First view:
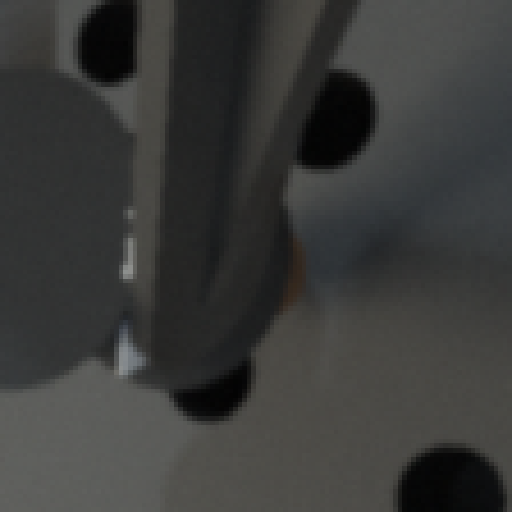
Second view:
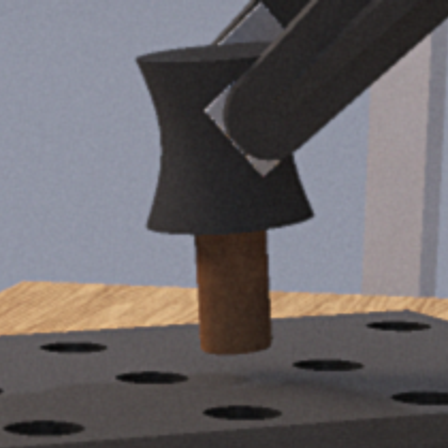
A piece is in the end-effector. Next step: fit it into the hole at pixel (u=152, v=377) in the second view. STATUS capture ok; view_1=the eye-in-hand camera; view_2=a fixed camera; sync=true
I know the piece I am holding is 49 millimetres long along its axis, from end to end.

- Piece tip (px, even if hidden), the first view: (261, 271)
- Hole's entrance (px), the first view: (209, 373)
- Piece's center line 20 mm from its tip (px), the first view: (175, 257)
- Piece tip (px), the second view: (236, 347)
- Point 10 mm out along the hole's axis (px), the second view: (153, 318)
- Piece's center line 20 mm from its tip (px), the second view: (230, 228)
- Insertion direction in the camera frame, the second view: [0.00, 0.96, 0.28]
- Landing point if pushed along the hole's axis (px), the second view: (235, 375)
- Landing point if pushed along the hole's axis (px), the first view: (277, 277)
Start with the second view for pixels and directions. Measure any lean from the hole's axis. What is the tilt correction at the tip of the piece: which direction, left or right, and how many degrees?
Left, 4.6°
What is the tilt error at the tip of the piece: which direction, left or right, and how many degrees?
Right, 4.6°
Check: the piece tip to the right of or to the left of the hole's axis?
Right
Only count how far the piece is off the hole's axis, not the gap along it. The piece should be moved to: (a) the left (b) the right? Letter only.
a
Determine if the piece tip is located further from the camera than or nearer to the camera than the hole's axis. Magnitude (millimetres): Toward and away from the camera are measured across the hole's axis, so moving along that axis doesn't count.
3.6 mm further
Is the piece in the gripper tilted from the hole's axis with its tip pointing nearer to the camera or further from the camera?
Further
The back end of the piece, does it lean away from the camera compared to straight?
No
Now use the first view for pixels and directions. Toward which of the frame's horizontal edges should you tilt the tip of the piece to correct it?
Toward the bottom edge
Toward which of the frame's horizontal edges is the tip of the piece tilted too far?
Toward the top edge
